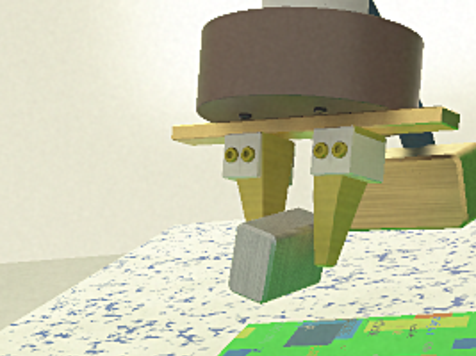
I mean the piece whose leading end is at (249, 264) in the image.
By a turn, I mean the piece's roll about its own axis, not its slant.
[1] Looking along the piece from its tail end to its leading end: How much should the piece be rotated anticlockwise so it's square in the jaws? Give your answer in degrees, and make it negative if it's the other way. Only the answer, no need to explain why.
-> -18
